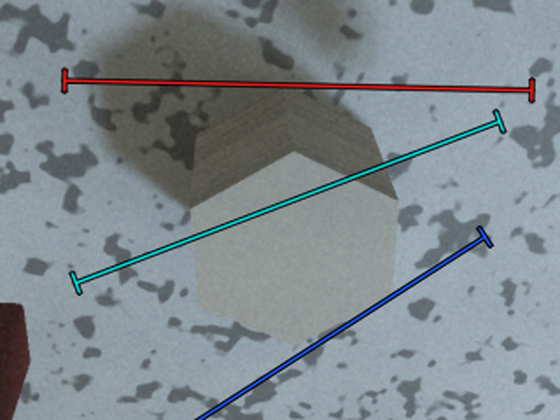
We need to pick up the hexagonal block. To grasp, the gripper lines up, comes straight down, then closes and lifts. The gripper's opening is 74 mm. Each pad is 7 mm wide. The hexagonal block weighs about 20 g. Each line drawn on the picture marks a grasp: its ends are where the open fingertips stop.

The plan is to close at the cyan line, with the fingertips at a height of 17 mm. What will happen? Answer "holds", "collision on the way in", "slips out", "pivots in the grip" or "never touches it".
holds
